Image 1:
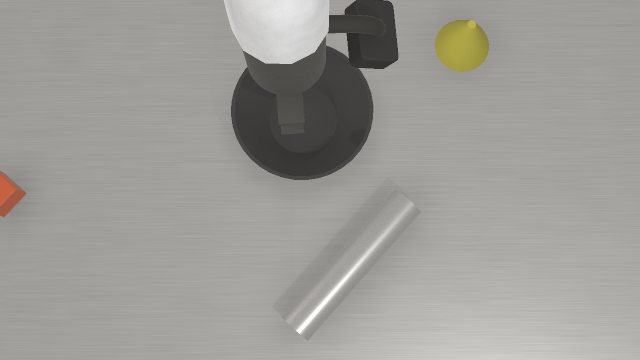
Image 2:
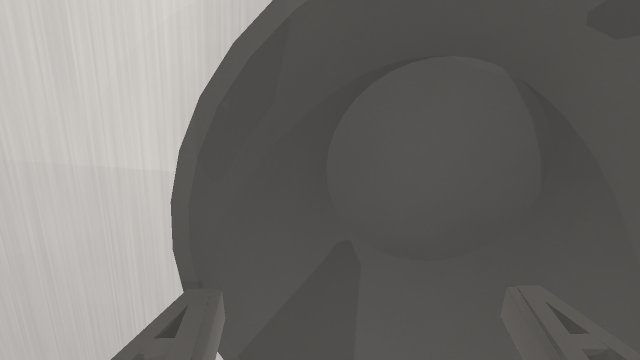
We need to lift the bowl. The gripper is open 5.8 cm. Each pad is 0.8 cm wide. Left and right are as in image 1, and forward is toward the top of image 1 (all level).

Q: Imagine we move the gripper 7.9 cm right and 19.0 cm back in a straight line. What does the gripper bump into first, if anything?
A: Nothing
